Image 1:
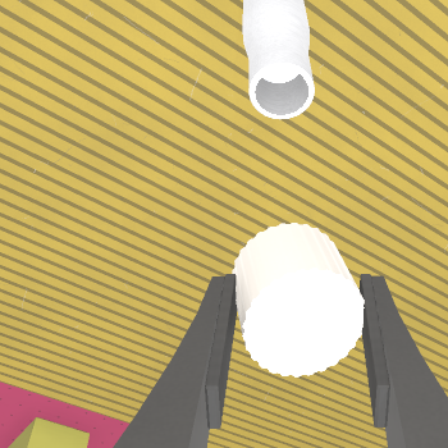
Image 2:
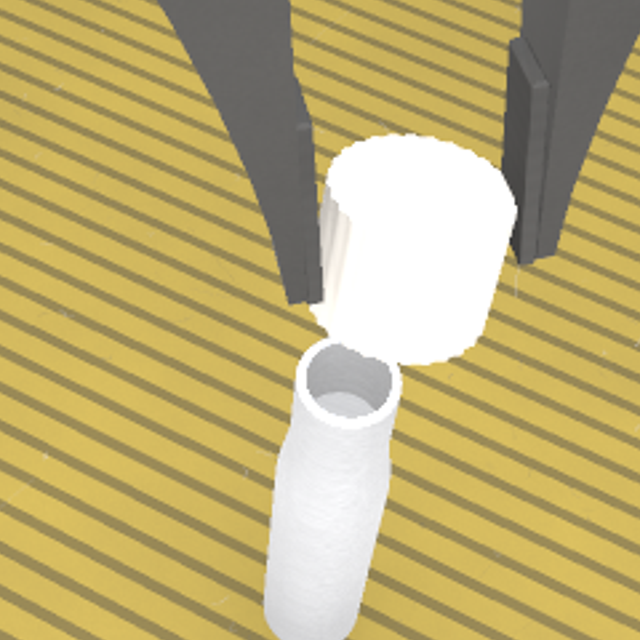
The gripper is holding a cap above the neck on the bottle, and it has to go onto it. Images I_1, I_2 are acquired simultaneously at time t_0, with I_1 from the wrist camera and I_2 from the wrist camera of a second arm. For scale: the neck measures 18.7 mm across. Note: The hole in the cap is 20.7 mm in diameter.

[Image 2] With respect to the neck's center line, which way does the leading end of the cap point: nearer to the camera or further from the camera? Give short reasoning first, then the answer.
Leading end at (396, 302)
10 mm back along its center line: (409, 246)
If it were straight, that would be at (404, 262)
The difference has a component of 18.0 px further from the camera
At about 6.12 px/mm, that's 18.0 / 6.12 = 2.9 mm
Its tail end leans asin(2.9 / 10) = 17° that way, so its leading end points nearer to the camera
So: nearer
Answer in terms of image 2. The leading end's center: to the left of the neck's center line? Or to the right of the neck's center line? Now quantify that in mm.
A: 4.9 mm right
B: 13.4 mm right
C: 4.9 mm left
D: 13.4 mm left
A
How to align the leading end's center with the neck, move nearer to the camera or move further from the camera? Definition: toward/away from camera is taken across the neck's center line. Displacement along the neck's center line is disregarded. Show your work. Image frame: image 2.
Image 2: leading end at (396, 302), neck at (349, 379)
Image 1: leading end at (287, 272), neck at (282, 92)
Let g be the gap along the axis, d the offset away from image 2's camera, and s the offset to the right in image 2
s ≈ 4.9 mm
In image 2 it looks 11.7 mm out along the axis: 0.49 g + 0.87 d - 0.02 s = 11.7
In image 1 it looks 41.0 mm out along the axis: 0.51 g - 0.77 d + 0.38 s = 41.0
Solving: g = 52.5 mm, d = -16.0 mm
So: further
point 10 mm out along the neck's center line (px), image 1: (283, 111)
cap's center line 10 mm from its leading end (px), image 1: (295, 296)
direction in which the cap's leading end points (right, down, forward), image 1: [-0.23, -0.31, 0.92]
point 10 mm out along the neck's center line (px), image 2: (353, 350)
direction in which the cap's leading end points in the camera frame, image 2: [-0.12, 0.77, 0.62]
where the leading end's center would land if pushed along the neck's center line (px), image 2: (362, 467)
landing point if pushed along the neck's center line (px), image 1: (277, 141)
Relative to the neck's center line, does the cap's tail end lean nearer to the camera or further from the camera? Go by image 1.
nearer
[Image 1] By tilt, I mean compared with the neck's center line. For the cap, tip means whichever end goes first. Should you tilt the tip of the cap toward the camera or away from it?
toward
